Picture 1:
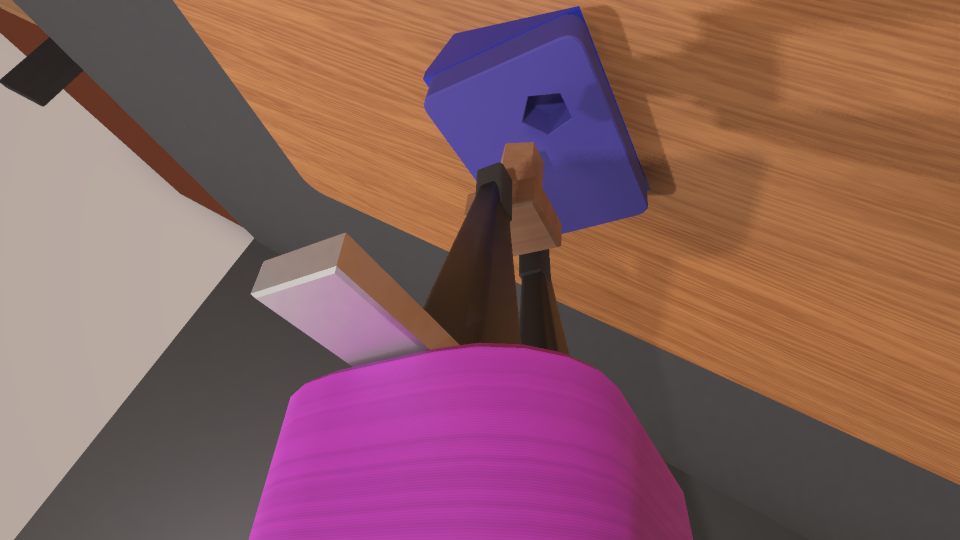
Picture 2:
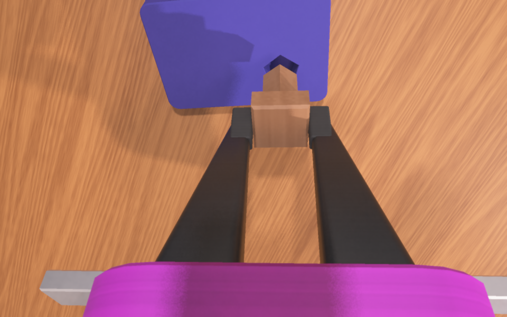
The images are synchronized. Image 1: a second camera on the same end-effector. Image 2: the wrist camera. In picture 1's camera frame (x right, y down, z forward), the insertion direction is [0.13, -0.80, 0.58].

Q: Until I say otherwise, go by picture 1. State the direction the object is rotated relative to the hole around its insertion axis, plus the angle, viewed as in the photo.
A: clockwise, 3°
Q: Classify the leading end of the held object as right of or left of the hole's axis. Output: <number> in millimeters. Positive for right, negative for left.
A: -6.8
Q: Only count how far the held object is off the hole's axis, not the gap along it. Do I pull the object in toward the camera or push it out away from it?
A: Pull it in toward the camera, 3.9 mm.
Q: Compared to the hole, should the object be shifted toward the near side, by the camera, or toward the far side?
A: Toward the near side, 3.9 mm.
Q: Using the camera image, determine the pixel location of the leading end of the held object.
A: (521, 157)
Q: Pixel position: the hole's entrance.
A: (546, 113)
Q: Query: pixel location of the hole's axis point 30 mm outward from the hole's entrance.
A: (541, 175)
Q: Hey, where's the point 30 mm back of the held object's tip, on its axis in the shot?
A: (513, 227)
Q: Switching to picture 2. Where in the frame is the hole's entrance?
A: (281, 71)
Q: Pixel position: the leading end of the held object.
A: (280, 79)
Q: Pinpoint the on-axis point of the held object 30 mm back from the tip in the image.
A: (280, 124)
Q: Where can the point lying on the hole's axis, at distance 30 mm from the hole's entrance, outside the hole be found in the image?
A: (281, 110)
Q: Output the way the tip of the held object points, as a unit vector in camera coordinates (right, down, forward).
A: [0.04, -0.72, 0.69]
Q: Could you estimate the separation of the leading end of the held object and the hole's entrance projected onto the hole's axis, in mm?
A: 18.4 mm
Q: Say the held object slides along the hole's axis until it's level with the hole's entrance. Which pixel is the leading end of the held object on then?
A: (280, 57)
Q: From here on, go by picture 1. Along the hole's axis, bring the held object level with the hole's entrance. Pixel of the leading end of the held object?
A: (525, 121)
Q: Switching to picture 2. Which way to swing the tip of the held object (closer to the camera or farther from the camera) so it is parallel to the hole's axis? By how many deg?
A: Farther, 1°
